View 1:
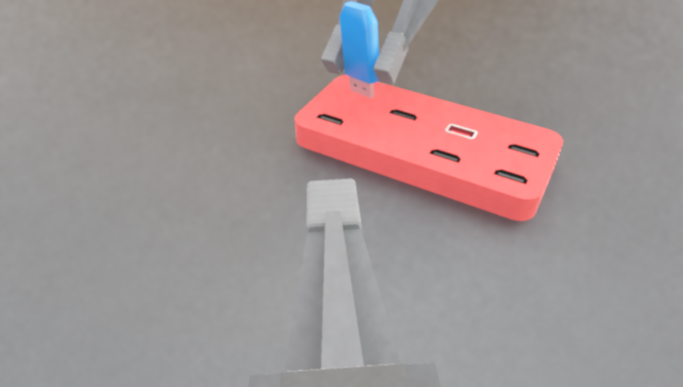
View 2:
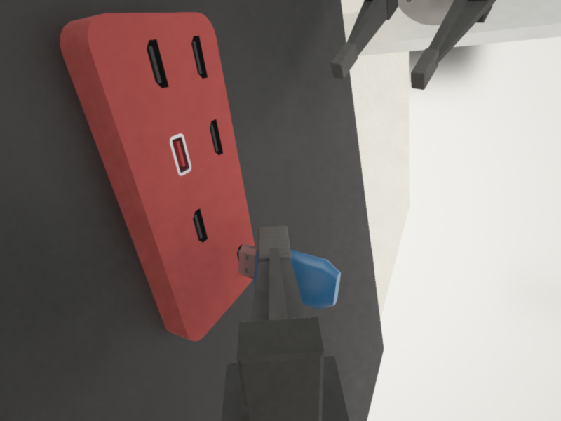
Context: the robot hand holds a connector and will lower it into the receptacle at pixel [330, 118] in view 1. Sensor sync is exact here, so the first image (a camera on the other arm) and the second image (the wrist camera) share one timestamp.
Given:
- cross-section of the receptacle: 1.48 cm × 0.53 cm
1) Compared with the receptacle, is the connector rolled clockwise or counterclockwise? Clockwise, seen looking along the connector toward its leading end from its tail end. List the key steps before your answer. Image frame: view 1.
Across its leading end, its midline runs from [353, 88] to [373, 97]
Matched to the receptacle, that would run from [351, 90] to [375, 95]
So it's rolled about 15° clockwise
Answer: Clockwise
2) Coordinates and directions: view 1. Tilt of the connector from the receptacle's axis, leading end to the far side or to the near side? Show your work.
Leading end at [363, 92]
30 mm back along its center line: [359, 35]
If it were straight, that would be at [364, 36]
The difference has a component of 1.2 px to the far side
At about 0.99 px/mm, that's 1.2 / 0.99 = 1.2 mm
Its tail end leans asin(1.2 / 30) = 2° that way, so its leading end points to the near side
Answer: Near side
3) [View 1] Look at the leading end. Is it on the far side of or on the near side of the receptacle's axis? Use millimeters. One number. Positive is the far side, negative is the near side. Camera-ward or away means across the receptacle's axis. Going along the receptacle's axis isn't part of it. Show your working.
View 1: leading end at [363, 92], receptacle at [330, 118]
View 2: leading end at [241, 259], receptacle at [241, 259]
Let g be the gap along the axis, d the offset away from view 1's camera, and s the offset to the right in view 1
s ≈ 16.5 mm
In view 1 it looks 12.5 mm out along the axis: 0.82 g + 0.57 d - 0.02 s = 12.5
In view 2 it looks 0.3 mm across the axis (down is positive): 0.94 d - 0.34 s = 0.3
Solving: g = 11.3 mm, d = 6.3 mm
Answer: 6.3
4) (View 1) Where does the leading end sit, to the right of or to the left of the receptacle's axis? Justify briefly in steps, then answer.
Leading end at [363, 92], receptacle at [330, 118]
Gap along the axis ≈ 11.3 mm
Pushed straight in, it lands at [362, 111]
Its miss has a component of 32.2 px right
Scale that way ≈ 1.95 px/mm
Offset = 32.2 / 1.95 = 16.5 mm
Answer: Right
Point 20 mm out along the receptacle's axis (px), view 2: [276, 266]
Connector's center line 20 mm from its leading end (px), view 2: [281, 272]
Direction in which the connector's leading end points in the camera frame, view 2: [-0.89, -0.19, 0.42]
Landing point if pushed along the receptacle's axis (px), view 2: [220, 255]
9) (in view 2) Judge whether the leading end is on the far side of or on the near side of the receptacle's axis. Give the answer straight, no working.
Near side
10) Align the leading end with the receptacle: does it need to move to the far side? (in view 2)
Yes
